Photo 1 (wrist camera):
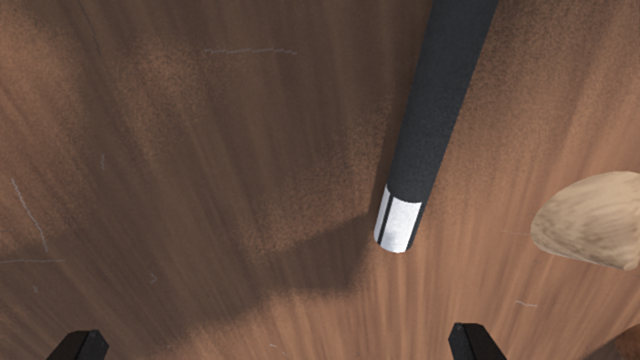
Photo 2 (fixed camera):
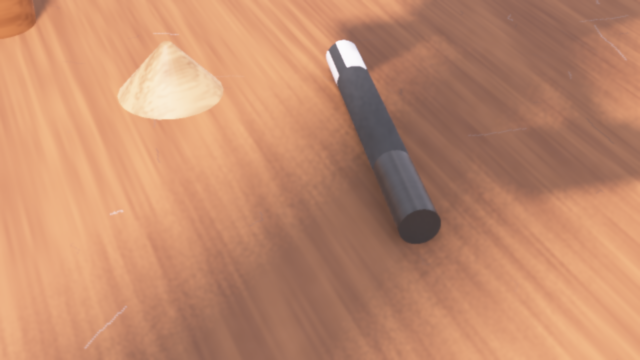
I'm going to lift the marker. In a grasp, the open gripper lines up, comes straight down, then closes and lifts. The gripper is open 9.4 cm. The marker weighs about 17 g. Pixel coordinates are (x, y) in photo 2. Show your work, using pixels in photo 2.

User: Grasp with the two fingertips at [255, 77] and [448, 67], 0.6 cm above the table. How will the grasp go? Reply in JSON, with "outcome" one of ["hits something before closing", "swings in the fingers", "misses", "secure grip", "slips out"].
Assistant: Way in: clear.
The fingers overlap it by 1.0 cm from their tips.
Width at the pads: 1.5 cm
Once gripped, the pads press on it head-on.
Weight: about 17 g
Center of mass: [375, 129], 5.5 cm horizontally from the middle of where it's gripped
The pads can hold that.
Answer: {"outcome": "secure grip"}
